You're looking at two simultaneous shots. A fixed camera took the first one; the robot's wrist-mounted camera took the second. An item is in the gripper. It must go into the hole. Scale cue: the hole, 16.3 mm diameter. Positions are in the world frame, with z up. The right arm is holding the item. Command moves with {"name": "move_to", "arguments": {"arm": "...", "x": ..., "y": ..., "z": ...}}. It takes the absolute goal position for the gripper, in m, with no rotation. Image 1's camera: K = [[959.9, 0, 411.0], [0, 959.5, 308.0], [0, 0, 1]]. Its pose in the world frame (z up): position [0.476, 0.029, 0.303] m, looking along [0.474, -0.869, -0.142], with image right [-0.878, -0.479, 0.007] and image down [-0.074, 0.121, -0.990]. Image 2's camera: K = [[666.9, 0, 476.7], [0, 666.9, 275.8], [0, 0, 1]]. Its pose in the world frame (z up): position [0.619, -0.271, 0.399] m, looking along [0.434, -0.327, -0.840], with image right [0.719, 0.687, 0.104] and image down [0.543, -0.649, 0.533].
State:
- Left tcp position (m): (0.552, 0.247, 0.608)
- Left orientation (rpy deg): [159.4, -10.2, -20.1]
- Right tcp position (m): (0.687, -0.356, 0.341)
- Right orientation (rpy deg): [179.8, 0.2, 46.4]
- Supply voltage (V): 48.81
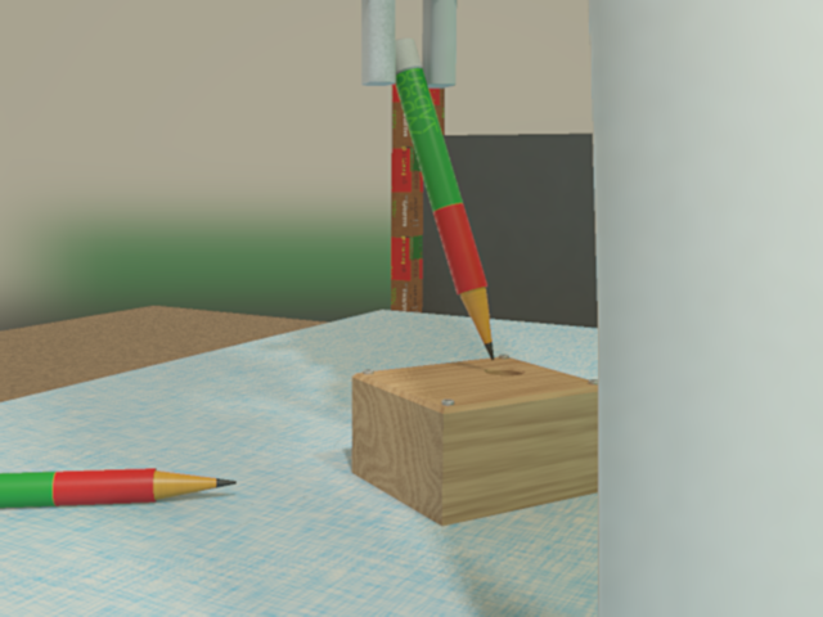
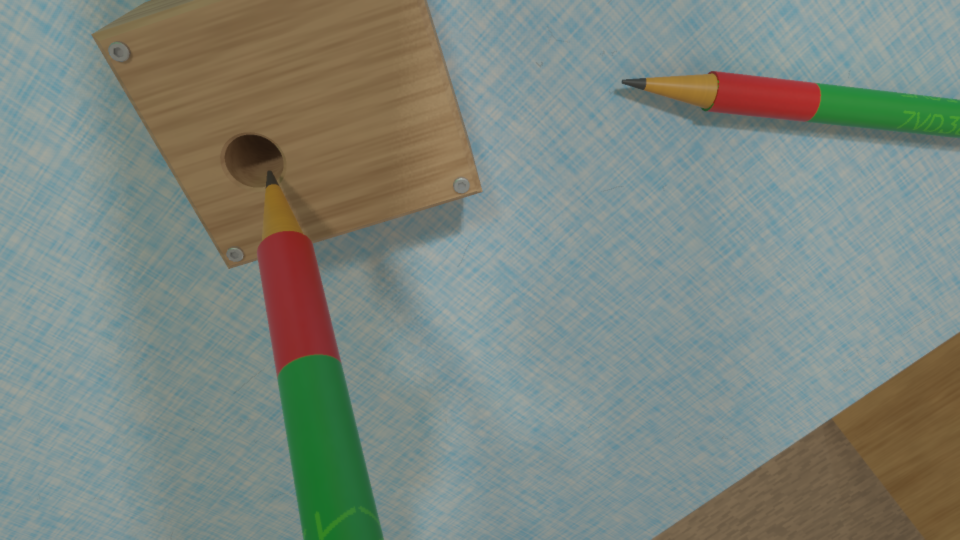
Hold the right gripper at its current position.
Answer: {"name": "move_to", "arguments": {"arm": "right", "x": 0.687, "y": -0.356, "z": 0.341}}
